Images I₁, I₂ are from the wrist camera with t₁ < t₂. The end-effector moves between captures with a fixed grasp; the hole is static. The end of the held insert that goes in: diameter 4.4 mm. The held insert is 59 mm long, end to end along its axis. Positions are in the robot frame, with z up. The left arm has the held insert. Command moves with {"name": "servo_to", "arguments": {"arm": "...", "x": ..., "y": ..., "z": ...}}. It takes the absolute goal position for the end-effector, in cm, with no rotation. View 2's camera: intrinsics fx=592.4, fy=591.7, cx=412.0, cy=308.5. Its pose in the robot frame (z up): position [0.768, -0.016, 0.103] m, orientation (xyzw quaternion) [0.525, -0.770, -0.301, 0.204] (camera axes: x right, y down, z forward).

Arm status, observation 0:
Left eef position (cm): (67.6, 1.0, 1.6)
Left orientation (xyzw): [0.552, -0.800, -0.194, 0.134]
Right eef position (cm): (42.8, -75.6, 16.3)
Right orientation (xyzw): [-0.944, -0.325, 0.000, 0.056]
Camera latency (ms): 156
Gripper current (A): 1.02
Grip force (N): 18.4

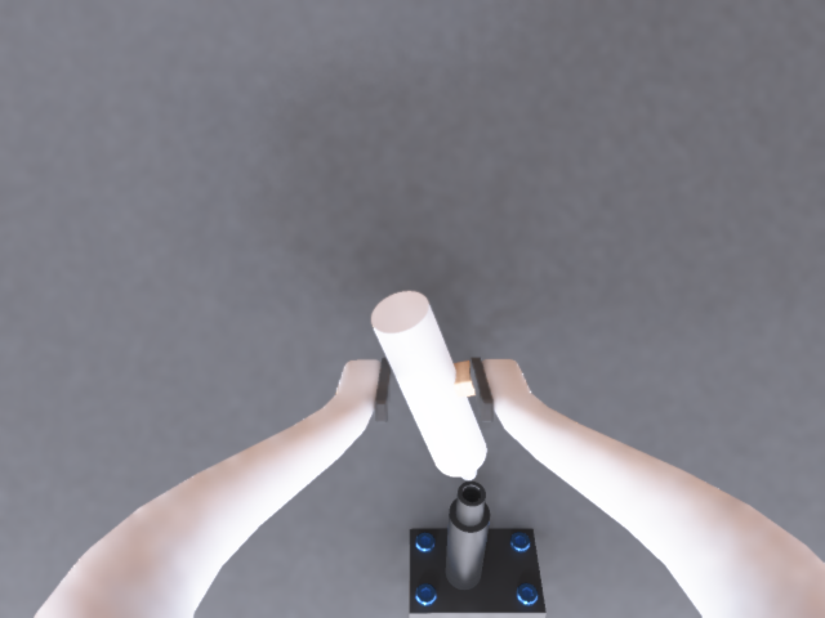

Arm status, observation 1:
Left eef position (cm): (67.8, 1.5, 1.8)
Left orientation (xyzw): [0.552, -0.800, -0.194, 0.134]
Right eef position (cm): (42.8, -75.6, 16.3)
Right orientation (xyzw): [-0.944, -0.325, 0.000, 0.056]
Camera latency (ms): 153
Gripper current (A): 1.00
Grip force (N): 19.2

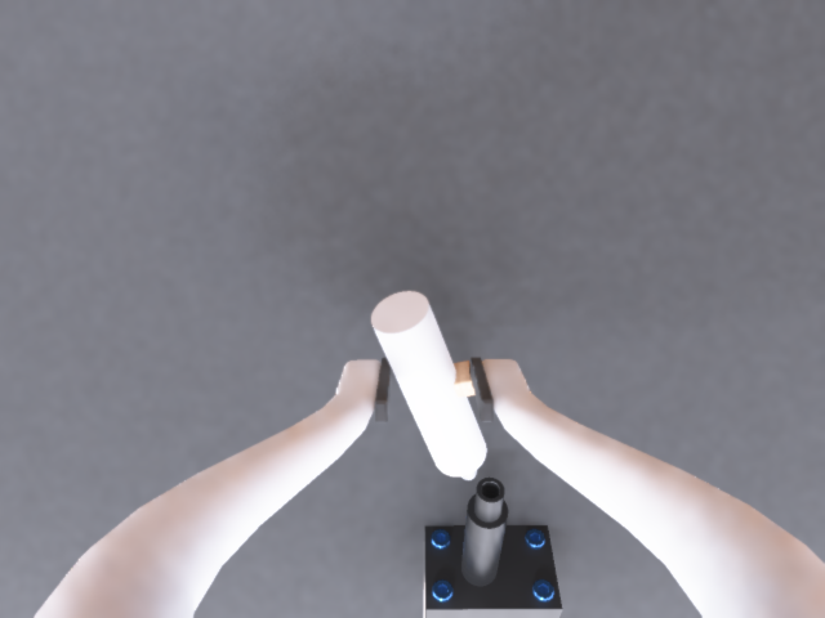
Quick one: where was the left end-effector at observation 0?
(67.6, 1.0, 1.6)
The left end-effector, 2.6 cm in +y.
{"name": "servo_to", "arguments": {"arm": "left", "x": 67.8, "y": 4.1, "z": 1.8}}
